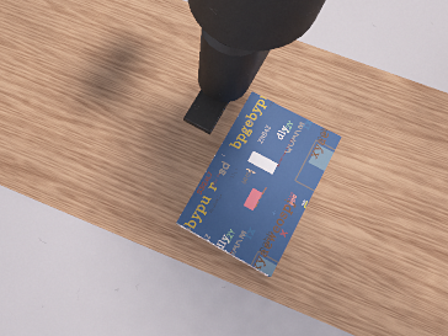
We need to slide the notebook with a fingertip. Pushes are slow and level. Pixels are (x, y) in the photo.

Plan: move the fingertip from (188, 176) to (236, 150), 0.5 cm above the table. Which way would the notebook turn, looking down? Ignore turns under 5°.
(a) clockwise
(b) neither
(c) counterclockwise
a
